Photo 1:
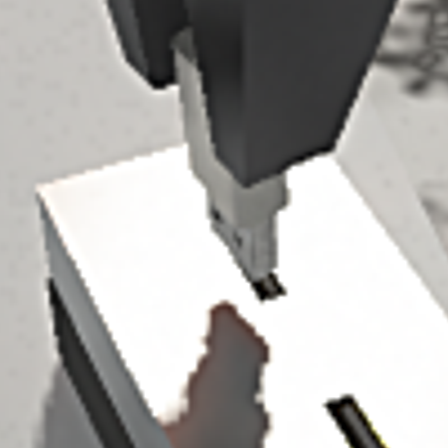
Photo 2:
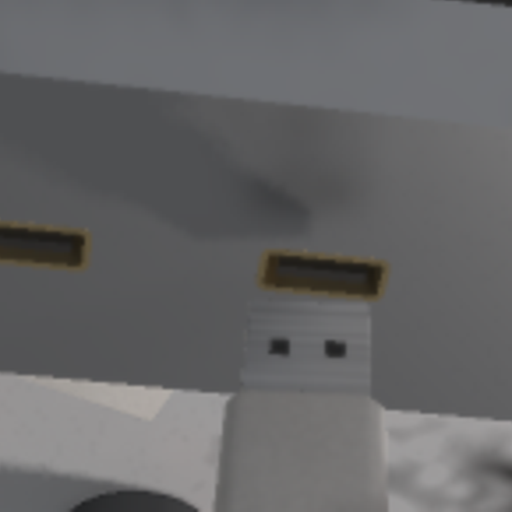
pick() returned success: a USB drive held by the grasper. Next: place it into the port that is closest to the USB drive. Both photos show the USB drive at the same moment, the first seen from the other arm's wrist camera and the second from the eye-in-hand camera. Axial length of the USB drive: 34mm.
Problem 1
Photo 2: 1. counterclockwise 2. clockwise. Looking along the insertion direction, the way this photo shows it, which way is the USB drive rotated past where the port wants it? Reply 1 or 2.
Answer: 1
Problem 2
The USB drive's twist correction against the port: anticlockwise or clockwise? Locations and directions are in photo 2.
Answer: The twist correction is clockwise.
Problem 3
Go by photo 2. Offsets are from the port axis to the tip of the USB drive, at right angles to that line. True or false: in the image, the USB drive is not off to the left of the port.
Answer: False
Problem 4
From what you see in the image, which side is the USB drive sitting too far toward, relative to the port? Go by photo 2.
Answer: The left
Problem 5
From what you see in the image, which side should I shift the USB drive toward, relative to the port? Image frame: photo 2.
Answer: The right
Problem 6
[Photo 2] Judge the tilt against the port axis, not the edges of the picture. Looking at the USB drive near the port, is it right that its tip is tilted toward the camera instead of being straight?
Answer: No
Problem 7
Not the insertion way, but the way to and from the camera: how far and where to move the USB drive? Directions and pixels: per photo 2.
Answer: 3 mm farther from the camera
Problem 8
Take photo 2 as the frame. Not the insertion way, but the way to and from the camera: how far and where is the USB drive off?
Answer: 3 mm too close to the camera
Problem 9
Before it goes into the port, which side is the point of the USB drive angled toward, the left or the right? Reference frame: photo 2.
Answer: It's angled toward the right.
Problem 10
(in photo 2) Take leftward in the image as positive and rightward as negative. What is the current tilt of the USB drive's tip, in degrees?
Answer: -2°
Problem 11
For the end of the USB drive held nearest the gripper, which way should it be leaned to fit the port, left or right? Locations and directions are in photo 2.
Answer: right
